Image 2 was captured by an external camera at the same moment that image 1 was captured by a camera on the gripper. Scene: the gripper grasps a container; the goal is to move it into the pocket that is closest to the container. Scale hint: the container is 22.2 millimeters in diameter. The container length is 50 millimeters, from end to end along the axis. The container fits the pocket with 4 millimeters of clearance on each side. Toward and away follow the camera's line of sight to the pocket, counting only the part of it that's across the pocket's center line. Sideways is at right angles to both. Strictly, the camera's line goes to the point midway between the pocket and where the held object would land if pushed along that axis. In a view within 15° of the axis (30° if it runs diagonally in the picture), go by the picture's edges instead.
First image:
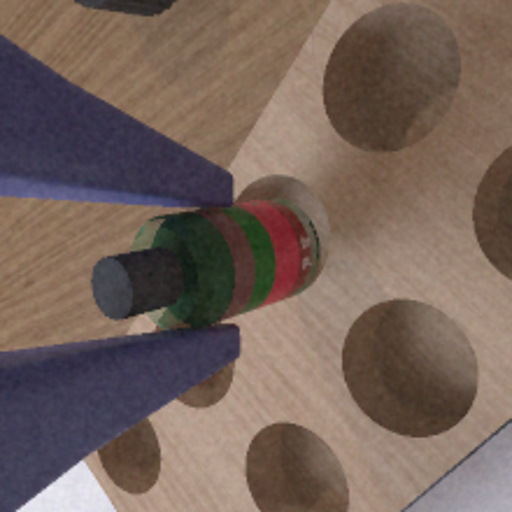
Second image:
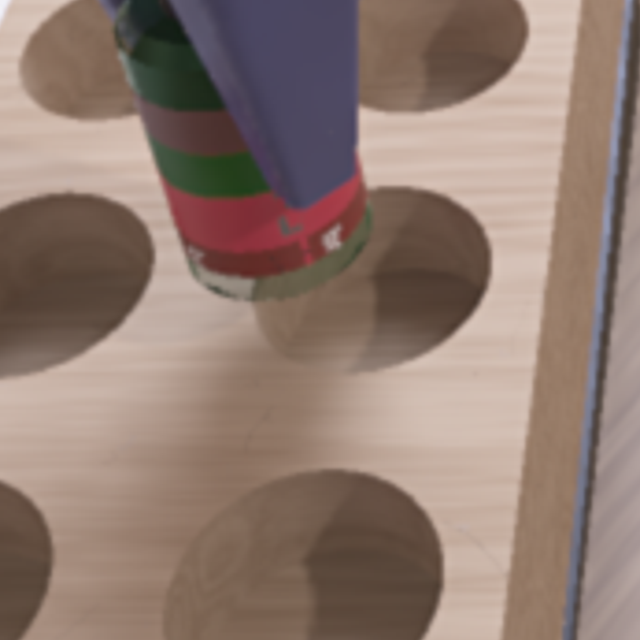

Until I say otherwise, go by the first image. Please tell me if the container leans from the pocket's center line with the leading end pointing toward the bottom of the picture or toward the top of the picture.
up

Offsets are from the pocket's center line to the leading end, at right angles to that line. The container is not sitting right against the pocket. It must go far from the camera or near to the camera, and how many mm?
Far from the camera, by 9 mm.

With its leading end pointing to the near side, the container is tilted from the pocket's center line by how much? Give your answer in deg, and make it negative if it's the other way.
3

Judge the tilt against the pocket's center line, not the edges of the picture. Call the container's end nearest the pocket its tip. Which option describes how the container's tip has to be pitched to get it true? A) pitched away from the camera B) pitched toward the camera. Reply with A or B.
A

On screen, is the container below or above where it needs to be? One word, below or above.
below
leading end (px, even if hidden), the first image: [282, 247]
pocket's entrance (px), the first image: [275, 237]
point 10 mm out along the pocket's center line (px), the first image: [251, 238]
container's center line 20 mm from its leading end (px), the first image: [224, 261]
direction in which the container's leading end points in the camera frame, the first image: [0.69, -0.19, 0.70]
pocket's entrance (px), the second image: [372, 275]
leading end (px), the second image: [283, 246]
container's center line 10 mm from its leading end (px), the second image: [266, 184]
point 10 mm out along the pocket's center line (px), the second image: [358, 221]
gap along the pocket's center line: 11 mm
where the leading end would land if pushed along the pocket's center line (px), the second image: [301, 304]
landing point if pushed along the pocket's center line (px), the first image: [307, 245]
